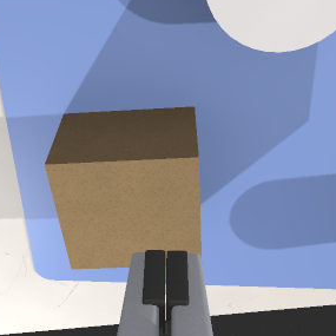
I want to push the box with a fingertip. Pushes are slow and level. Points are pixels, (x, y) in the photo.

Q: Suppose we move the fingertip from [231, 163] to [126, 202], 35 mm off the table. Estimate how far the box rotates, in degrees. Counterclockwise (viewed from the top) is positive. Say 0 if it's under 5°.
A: 0
